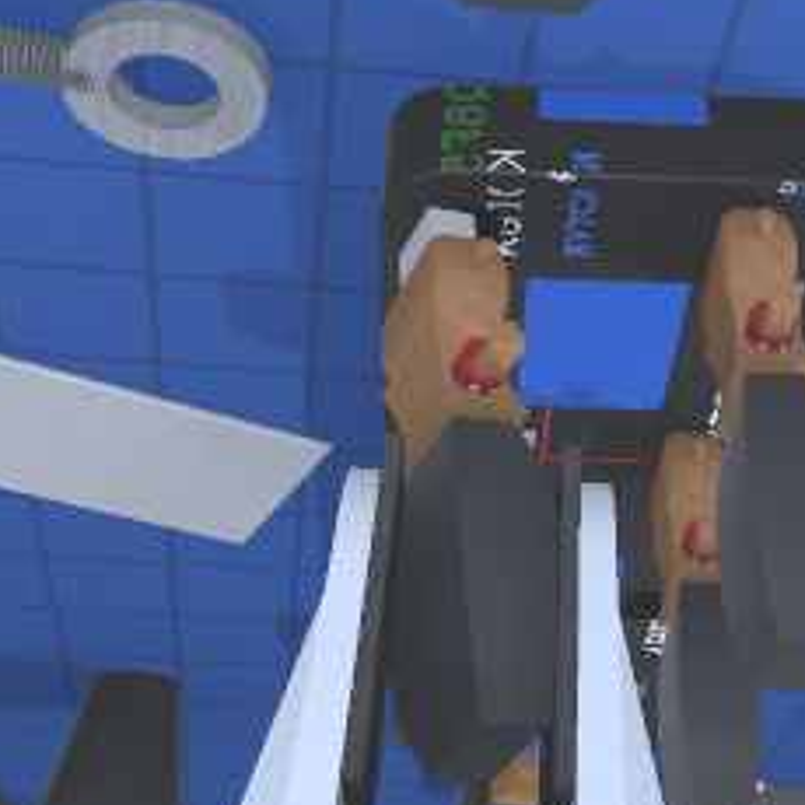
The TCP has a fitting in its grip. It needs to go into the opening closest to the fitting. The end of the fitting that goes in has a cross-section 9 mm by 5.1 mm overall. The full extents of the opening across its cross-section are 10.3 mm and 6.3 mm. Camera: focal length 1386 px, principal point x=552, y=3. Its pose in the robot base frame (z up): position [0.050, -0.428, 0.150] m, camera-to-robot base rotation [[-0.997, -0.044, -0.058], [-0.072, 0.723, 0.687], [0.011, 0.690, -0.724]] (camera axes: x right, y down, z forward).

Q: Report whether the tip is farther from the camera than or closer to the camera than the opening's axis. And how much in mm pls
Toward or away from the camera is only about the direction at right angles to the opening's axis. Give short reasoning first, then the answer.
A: Tip at x=435, y=235, opening at x=471, y=235
Gap along the axis ≈ 5.0 mm
Pushed straight in, it lands at x=437, y=198
Its miss has a component of 36.4 px closer to the camera
Scale that way ≈ 5.55 px/mm
Offset = 36.4 / 5.55 = 6.6 mm
=> closer, 6.6 mm
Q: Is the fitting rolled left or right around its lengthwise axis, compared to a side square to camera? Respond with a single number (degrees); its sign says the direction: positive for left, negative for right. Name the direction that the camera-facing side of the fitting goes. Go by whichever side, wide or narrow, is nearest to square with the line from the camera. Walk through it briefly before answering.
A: Across its tip, its midline runs from x=414, y=231 to x=456, y=238
Square to the camera, that would run from x=412, y=237 to x=457, y=232
So it's rolled about 25° right
=> -25
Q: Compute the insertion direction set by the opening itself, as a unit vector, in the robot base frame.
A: [0.00, 0.00, -1.00]
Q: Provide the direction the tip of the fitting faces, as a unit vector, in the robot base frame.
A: [0.13, 0.01, -0.99]
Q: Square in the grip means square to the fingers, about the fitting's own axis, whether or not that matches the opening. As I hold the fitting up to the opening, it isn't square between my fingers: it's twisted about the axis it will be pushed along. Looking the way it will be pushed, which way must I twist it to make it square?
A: Counterclockwise
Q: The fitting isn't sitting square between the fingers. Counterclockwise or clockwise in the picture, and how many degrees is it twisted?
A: Clockwise, 20°
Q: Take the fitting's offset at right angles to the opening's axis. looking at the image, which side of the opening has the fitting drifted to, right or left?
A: left
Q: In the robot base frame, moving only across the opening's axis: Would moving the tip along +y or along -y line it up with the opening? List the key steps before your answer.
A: Move right ≈ 4.0 mm, along [-1.00, 0.01, 0.00]
Move farther from the camera ≈ 6.6 mm, along [0.01, 1.00, 0.00]
y: 4.0 × 0.01 + 6.6 × 1.0 = 6.6 mm
=> +y
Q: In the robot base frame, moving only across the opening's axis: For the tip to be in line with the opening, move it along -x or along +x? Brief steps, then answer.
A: Move right ≈ 4.0 mm, along [-1.00, 0.01, 0.00]
Move farther from the camera ≈ 6.6 mm, along [0.01, 1.00, 0.00]
x: 4.0 × -1.0 + 6.6 × 0.01 = -3.9 mm
=> -x
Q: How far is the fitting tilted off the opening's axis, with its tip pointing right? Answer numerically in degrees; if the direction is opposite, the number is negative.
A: -7
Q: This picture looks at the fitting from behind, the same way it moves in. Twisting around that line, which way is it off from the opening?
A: Clockwise.
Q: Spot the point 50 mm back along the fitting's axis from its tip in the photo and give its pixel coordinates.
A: x=485, y=729
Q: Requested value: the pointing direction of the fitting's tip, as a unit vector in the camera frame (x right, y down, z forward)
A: [-0.14, -0.68, 0.72]
